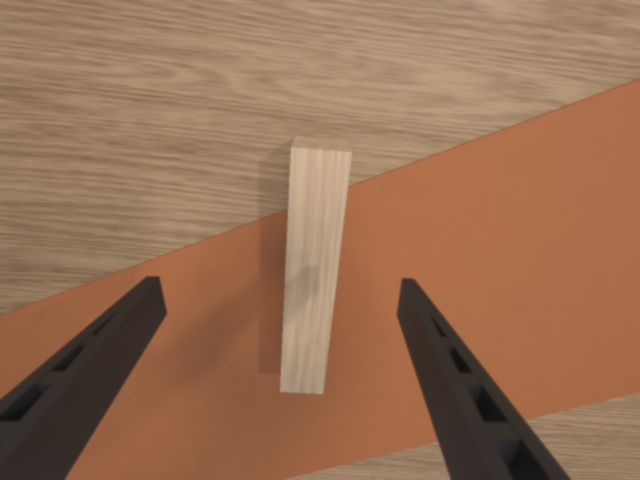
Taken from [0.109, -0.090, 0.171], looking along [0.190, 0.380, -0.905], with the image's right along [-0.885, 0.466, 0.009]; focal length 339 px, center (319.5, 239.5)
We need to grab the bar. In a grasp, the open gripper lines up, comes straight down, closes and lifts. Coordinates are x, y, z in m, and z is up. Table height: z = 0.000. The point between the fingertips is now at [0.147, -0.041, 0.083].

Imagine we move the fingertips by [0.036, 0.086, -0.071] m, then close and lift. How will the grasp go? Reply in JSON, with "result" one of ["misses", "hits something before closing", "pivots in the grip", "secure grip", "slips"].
{"result": "secure grip"}

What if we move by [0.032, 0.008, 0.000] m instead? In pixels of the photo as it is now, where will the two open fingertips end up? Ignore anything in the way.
[102, 350] and [320, 351]

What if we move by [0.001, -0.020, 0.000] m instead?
[117, 246] and [370, 249]
